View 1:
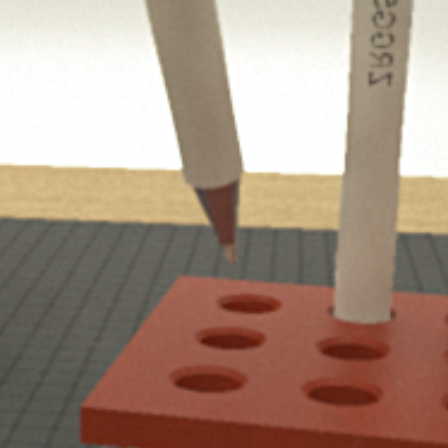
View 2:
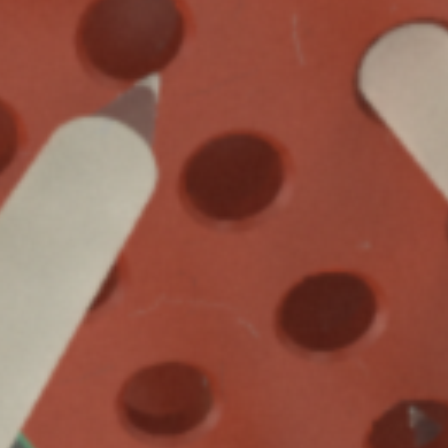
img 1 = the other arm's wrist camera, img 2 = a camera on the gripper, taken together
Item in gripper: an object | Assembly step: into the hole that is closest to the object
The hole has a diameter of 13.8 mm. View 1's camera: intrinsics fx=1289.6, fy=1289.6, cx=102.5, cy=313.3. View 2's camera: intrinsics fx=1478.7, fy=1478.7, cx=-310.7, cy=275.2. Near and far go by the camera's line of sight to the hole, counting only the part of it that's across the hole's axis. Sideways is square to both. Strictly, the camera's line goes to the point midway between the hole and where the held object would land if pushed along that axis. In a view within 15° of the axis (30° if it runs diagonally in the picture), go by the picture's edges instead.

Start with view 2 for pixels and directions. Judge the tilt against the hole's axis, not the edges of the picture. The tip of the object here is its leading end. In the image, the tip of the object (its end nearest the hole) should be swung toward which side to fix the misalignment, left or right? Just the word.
left
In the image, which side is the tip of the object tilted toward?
Right
